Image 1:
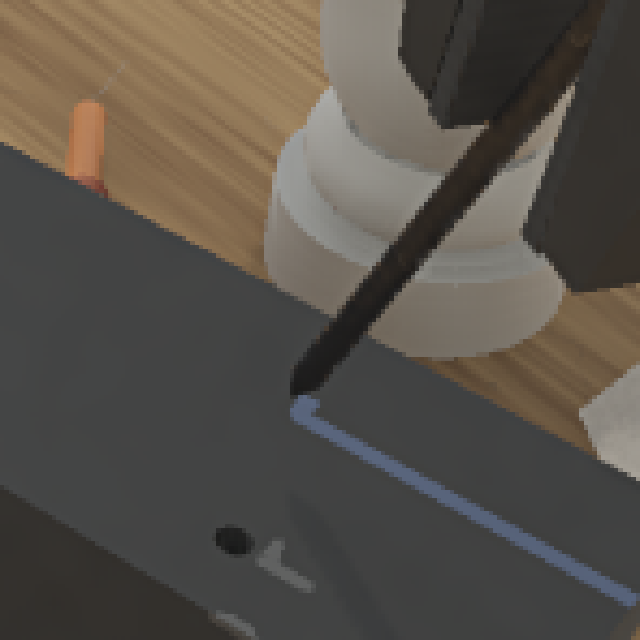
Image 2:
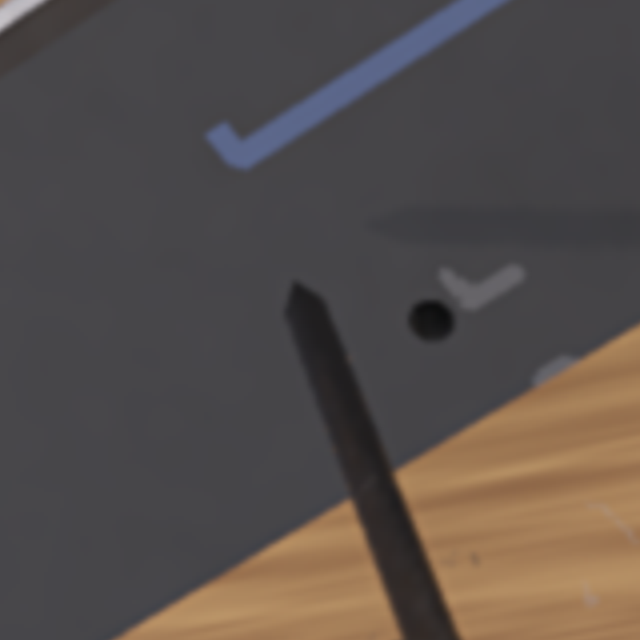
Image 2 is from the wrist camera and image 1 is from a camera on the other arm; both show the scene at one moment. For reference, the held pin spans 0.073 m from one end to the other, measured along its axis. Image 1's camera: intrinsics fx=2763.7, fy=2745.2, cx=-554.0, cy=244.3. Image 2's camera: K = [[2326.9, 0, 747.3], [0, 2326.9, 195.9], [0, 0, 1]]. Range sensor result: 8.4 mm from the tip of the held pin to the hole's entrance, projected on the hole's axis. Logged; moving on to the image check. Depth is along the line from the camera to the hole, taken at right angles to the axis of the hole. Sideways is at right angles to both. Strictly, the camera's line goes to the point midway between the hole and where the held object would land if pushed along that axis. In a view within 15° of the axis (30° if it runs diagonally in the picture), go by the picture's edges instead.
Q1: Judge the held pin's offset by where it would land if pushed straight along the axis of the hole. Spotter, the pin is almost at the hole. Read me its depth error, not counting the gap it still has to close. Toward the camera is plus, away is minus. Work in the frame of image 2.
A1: +3 mm
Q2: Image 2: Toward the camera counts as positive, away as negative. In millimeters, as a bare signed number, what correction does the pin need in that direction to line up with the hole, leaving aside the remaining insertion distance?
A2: -3
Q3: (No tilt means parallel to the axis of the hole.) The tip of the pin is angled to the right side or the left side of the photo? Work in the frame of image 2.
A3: It is angled to the left side.
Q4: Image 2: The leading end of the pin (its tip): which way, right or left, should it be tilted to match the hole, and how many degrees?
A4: Right, 19°
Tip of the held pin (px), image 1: (291,395)
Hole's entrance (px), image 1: (234,541)
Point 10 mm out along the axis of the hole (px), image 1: (260,457)
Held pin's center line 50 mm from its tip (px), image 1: (544,86)
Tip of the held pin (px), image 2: (295,283)
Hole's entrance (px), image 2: (431,320)
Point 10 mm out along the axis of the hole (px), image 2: (409,390)
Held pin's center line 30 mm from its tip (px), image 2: (393,539)
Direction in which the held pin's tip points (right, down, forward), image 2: [-0.33, -0.40, 0.86]
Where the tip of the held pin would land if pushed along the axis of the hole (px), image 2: (320,229)
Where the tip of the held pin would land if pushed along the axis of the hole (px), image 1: (269,465)
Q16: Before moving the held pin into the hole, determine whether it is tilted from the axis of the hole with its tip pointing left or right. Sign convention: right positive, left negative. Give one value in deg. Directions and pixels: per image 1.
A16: -10
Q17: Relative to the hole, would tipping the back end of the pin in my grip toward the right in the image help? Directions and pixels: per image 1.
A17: No
